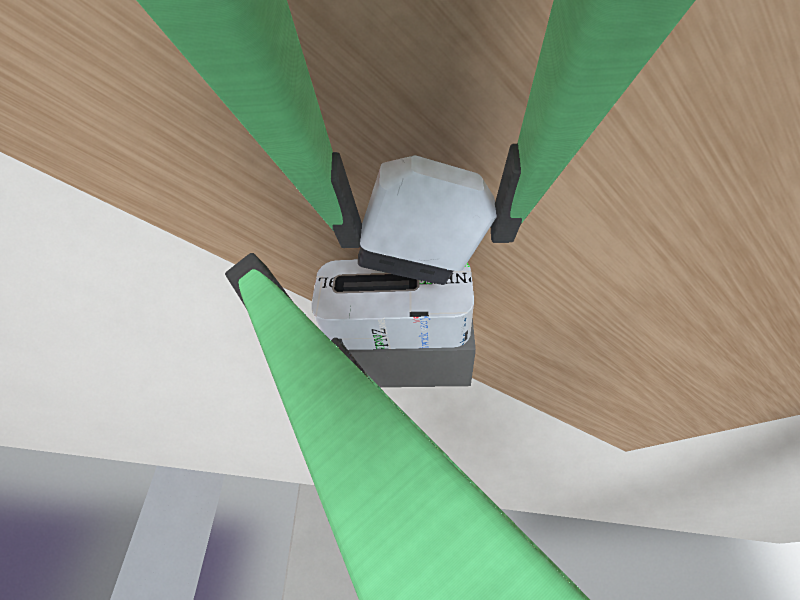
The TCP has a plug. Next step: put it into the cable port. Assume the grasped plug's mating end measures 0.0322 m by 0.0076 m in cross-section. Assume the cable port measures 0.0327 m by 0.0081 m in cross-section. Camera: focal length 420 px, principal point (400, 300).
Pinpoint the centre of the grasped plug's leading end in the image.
(402, 268)
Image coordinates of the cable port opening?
(375, 282)
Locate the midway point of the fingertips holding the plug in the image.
(425, 234)
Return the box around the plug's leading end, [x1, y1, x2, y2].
[356, 250, 446, 286]
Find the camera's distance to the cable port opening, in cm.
16.5 cm
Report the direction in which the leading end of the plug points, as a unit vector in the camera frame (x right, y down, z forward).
[-0.30, 0.59, 0.75]
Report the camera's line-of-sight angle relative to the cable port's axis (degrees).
40
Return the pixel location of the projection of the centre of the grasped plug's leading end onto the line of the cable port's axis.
(370, 254)
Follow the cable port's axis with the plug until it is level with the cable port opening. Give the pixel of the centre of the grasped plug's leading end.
(405, 296)
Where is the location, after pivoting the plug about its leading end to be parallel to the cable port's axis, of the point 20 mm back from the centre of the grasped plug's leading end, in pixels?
(398, 226)
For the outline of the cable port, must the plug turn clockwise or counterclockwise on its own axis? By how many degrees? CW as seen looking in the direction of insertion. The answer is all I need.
0°
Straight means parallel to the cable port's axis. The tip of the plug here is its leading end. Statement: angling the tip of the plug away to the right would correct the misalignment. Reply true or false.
true
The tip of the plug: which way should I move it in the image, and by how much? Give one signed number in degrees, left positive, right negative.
-22°
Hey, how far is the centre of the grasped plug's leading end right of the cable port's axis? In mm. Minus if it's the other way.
+11
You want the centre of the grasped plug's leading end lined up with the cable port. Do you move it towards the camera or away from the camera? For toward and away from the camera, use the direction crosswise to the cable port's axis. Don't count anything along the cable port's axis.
Away
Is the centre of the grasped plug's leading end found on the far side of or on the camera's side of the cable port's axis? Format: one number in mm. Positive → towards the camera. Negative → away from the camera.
+9
